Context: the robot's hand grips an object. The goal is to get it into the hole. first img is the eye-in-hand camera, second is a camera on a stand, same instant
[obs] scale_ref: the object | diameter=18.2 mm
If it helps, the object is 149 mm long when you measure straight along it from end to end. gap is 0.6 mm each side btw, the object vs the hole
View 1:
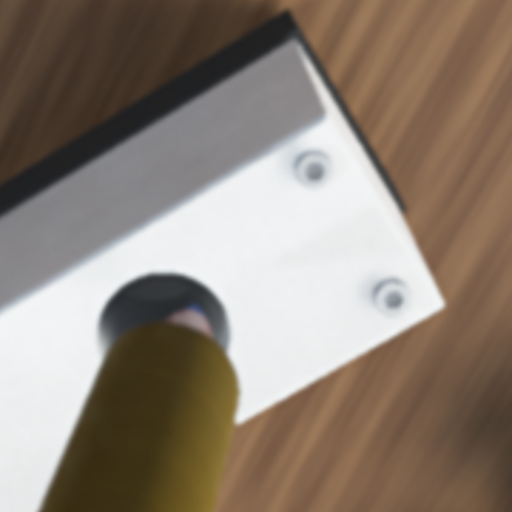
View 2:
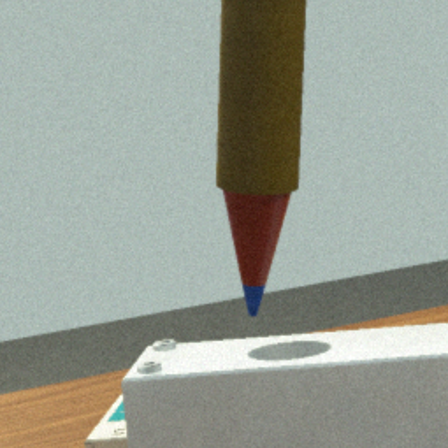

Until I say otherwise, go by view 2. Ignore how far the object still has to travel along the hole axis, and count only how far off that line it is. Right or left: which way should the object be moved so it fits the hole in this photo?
right
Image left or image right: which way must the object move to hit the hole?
Image right
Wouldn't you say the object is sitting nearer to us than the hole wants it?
Yes
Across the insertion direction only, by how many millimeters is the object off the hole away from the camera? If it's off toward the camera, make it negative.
-3.3 mm
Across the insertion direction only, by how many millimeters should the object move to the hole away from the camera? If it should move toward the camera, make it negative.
+3.3 mm
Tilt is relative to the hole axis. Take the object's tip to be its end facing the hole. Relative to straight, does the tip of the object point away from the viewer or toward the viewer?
away
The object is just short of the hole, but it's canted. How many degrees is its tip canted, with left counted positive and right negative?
+7°
